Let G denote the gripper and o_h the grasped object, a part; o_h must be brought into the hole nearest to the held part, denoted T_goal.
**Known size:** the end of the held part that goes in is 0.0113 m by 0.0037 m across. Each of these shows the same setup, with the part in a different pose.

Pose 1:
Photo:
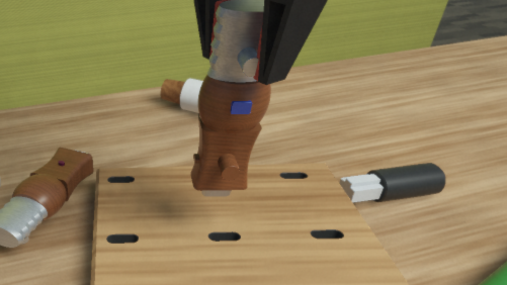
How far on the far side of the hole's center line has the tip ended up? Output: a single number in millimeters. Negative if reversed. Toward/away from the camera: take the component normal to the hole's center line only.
2.9

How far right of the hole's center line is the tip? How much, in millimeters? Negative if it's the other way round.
-5.7

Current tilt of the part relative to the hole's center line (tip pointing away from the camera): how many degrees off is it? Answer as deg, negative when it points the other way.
5

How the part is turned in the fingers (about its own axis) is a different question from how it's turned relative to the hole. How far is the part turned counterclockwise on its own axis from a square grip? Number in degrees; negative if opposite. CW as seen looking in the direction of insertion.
-30

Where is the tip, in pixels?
(215, 193)

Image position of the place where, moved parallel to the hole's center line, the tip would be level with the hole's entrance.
(211, 230)

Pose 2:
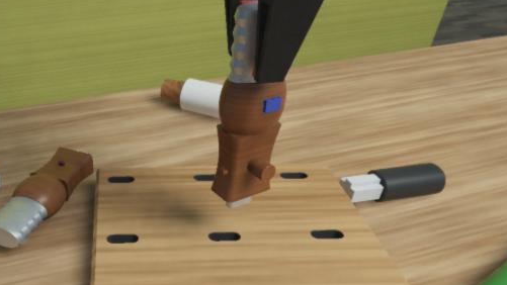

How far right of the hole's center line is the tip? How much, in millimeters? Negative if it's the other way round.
3.2

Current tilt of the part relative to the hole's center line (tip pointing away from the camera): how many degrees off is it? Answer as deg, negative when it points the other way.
-1

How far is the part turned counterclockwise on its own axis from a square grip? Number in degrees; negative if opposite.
17

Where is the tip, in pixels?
(238, 203)

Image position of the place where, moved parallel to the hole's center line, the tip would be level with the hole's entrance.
(232, 237)

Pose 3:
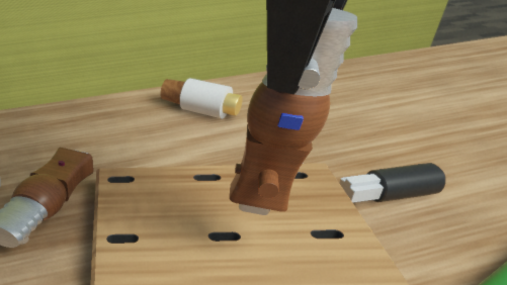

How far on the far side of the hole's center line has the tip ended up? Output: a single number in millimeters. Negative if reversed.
-5.7

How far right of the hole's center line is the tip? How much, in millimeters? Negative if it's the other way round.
9.0

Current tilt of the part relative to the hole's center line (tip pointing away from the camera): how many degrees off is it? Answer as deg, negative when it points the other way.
4

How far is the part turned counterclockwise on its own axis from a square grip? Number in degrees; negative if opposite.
20

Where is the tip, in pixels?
(253, 210)

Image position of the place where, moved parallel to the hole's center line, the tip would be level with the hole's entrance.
(245, 249)

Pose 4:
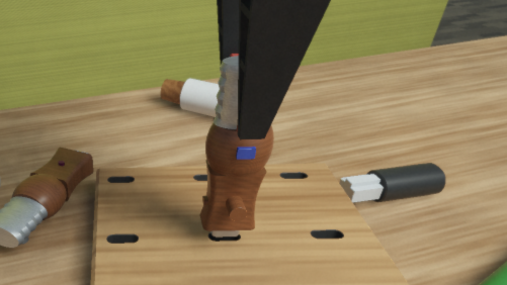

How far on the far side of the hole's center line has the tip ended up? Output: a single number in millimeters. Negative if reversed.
0.0

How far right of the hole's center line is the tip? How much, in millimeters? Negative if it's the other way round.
0.0

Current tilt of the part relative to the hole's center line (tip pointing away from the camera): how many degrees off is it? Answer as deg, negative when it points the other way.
0

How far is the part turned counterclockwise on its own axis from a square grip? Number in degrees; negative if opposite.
0

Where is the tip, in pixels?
(224, 233)

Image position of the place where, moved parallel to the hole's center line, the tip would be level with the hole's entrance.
(224, 236)

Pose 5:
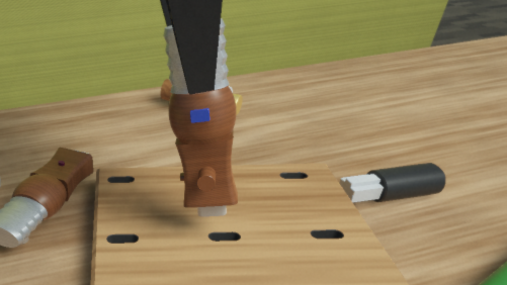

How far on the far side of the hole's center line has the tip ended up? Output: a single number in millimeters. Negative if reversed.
-1.8

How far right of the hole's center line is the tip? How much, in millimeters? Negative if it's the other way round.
-6.1

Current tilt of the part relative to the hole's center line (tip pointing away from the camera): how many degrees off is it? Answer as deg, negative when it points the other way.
-7

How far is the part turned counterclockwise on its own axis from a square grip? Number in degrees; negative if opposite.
-11

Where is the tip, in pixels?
(212, 214)

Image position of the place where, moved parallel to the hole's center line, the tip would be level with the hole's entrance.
(209, 236)

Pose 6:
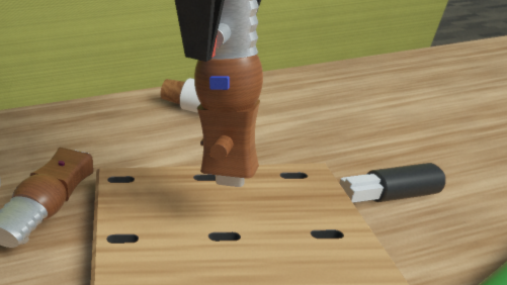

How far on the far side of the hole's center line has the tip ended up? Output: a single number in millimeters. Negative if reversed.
6.7

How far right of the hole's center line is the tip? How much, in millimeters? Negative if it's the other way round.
-1.1

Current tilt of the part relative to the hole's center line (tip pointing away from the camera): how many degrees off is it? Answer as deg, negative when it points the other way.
-3

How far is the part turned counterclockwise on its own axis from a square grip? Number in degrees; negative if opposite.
11

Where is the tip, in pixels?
(229, 183)

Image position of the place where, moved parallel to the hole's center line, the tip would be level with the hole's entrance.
(223, 226)

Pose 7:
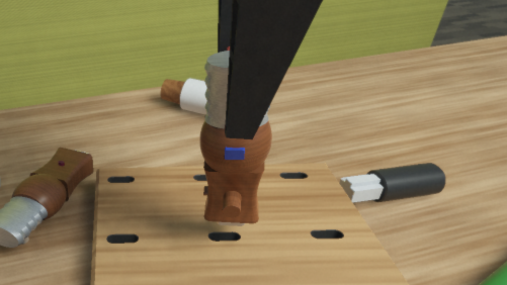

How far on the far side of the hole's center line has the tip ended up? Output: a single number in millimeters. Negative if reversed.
0.5

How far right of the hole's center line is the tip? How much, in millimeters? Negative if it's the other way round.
1.6

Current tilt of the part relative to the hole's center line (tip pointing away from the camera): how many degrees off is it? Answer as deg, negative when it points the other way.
10

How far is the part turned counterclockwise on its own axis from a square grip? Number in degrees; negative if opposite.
-8

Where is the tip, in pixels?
(230, 222)

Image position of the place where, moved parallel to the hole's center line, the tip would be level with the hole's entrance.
(228, 236)

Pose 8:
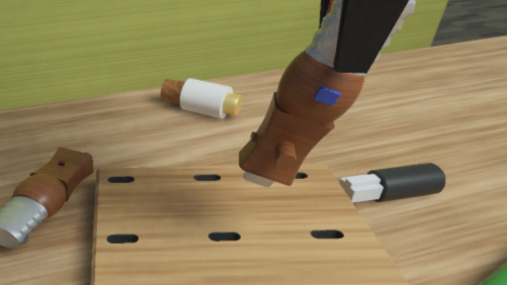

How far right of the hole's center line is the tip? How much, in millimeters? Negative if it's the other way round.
8.3

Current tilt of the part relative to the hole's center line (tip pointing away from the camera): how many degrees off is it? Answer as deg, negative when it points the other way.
4

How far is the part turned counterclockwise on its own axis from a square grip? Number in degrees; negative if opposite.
1

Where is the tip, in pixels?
(256, 181)

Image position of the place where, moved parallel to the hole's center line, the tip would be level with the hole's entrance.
(245, 236)
